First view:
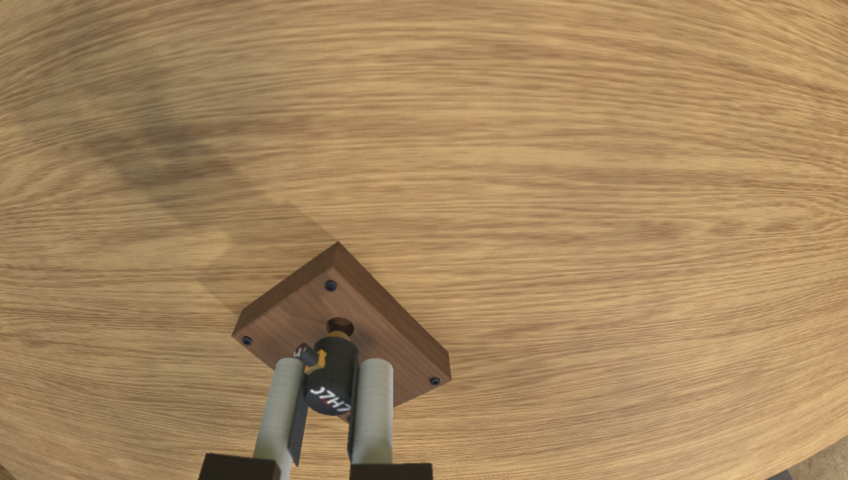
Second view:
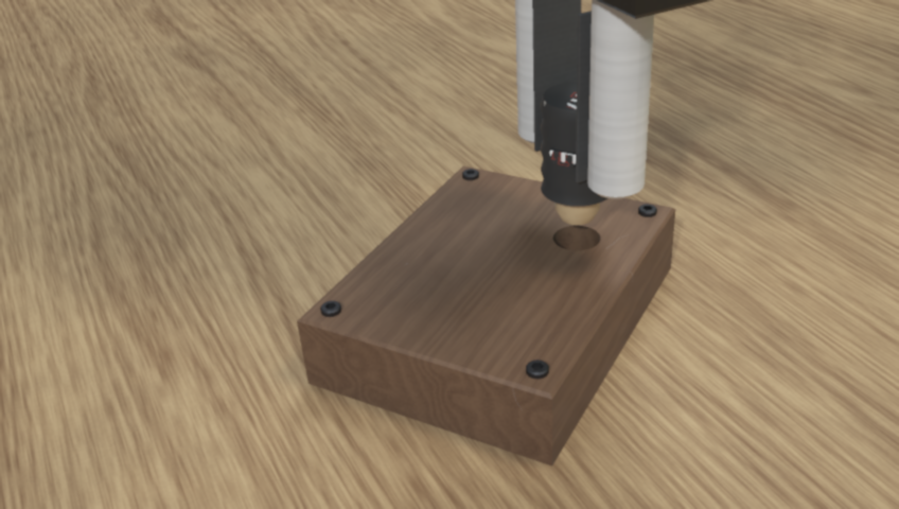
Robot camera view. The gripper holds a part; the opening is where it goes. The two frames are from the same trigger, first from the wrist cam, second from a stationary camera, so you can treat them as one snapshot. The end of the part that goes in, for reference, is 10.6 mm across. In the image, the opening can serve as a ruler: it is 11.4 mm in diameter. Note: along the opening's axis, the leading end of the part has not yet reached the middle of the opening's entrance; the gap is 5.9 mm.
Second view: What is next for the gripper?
It's lined up and straight, so slide it straight in.
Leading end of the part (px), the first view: (338, 338)
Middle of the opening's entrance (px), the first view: (339, 327)
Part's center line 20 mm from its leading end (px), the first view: (332, 377)
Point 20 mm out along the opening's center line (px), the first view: (334, 365)
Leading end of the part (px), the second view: (577, 216)
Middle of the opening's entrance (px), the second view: (576, 237)
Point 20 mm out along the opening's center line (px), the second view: (577, 163)
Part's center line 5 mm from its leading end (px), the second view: (577, 198)
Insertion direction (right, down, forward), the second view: [0.06, 0.84, 0.54]
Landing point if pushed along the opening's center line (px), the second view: (576, 237)
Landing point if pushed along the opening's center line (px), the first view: (339, 327)
